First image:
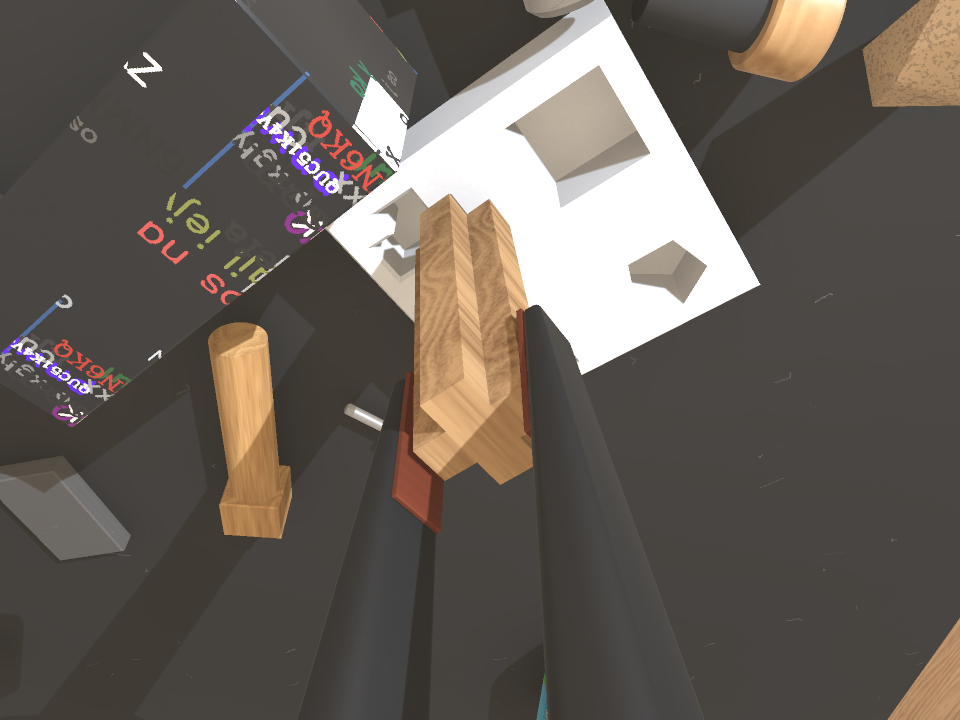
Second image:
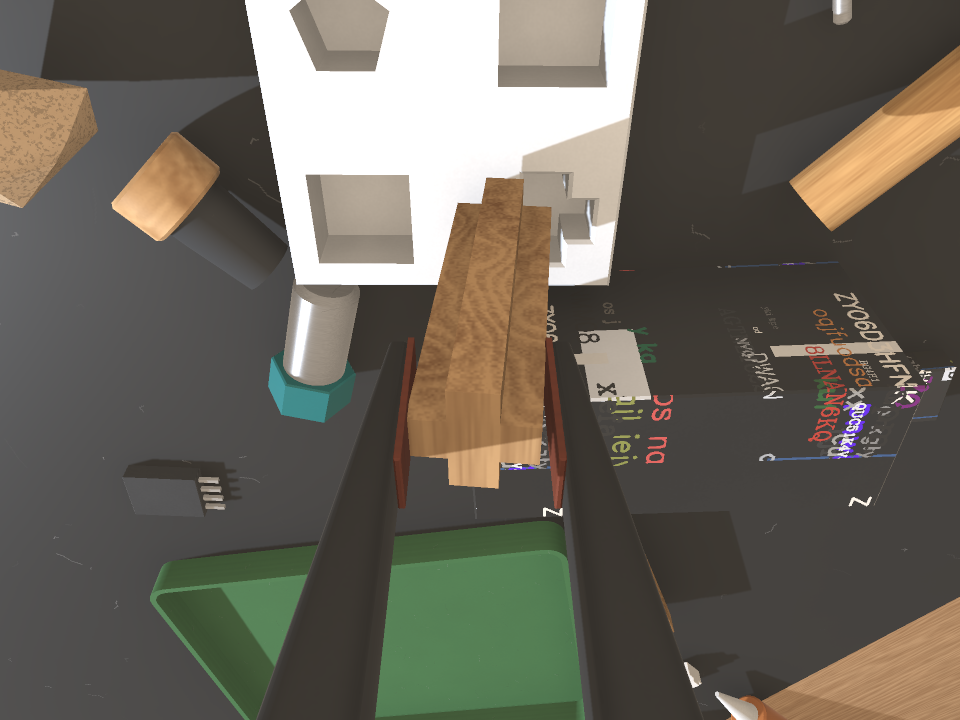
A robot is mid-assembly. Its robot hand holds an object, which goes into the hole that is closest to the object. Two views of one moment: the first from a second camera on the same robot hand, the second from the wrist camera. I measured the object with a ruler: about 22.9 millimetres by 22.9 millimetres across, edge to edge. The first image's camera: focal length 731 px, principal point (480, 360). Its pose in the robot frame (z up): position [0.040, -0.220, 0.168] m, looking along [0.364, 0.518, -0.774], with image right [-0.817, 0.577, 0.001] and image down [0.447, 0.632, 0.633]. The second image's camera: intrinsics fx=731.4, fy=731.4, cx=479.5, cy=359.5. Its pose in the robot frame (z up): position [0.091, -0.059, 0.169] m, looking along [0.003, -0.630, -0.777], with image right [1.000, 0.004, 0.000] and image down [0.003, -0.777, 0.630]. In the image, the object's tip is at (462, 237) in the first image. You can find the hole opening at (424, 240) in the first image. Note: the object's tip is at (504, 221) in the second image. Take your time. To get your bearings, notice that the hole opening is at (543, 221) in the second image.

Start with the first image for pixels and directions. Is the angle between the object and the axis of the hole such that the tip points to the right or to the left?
left
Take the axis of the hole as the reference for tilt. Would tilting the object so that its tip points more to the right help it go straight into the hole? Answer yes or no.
yes
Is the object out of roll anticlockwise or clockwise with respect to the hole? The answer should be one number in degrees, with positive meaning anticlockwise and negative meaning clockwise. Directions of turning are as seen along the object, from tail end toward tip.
0
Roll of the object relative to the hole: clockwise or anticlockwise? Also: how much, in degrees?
0 deg
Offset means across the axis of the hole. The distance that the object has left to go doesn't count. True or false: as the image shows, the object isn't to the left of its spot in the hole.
True
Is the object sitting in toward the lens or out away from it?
in
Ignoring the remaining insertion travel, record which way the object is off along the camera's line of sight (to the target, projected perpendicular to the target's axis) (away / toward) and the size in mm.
Toward, 4.5 mm
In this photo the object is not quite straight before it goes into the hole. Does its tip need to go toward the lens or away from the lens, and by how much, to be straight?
Toward the lens, 4°
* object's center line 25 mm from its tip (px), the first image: (467, 287)
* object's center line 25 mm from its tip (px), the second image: (496, 277)
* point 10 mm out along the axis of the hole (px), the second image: (546, 241)
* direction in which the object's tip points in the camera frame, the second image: [0.09, -0.64, 0.76]
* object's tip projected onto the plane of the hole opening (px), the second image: (503, 211)
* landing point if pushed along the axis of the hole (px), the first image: (462, 228)
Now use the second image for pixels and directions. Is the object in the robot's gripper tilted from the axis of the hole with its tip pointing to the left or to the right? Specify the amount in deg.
6 deg right
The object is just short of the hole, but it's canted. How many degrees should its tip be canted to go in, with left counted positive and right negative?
+6°
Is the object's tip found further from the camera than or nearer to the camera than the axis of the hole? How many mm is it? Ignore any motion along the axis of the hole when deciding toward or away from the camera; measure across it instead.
4.2 mm nearer
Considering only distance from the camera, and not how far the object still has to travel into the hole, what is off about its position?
It is too close to the camera
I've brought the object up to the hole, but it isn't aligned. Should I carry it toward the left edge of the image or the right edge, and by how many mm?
The right edge, 9.8 mm
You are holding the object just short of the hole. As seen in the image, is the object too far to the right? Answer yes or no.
No
